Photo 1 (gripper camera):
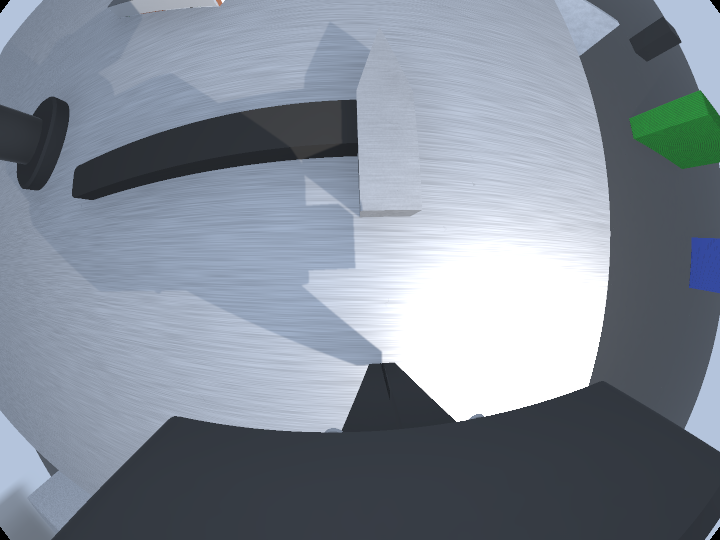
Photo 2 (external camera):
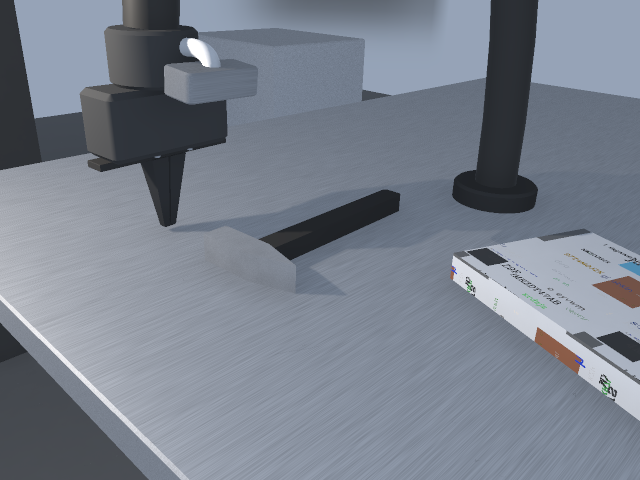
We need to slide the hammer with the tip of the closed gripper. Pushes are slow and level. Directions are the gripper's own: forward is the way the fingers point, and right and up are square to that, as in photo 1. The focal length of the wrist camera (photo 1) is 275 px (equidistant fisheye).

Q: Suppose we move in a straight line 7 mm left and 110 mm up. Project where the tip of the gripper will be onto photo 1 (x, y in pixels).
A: (358, 141)

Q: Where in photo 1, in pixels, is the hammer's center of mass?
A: (356, 132)

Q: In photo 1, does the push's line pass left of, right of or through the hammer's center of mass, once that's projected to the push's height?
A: Through it

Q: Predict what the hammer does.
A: It slides along with almost no turn.

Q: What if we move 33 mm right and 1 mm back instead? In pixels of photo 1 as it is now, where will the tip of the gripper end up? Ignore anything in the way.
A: (445, 363)

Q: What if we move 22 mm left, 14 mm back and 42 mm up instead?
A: (328, 293)
